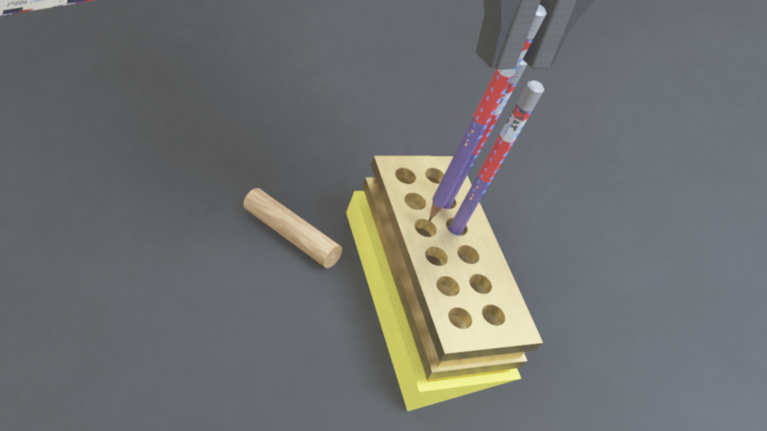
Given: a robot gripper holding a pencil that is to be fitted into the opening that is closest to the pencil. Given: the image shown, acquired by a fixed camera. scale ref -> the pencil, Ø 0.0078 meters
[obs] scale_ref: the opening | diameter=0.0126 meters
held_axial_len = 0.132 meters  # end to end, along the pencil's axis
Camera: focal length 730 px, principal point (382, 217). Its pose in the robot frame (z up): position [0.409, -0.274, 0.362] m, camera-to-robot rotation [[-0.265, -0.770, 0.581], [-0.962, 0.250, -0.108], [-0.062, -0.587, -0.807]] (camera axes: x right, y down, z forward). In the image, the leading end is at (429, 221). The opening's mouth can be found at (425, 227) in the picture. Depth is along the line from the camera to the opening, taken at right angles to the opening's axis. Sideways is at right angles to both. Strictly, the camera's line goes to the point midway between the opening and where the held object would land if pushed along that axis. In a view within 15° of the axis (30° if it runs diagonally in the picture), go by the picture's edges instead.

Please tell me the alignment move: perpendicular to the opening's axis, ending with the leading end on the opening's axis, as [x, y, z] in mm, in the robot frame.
[0.0, 0.1, 0.0]
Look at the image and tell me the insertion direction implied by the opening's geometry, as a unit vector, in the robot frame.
[0.00, 0.35, -0.94]
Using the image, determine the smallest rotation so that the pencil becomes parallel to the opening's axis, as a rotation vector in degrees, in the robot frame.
[0, 0, 0]
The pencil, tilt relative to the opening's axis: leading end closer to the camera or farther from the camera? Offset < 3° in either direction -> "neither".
neither
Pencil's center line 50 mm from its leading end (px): (463, 154)
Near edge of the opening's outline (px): (421, 235)
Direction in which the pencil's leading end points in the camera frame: [-0.28, 0.64, 0.72]
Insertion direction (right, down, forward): [-0.28, 0.64, 0.72]
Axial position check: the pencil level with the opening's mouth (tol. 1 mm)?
No
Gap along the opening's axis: 0.0058 m
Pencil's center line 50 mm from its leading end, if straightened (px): (463, 154)
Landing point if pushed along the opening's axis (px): (425, 228)
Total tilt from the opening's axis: 0.2°
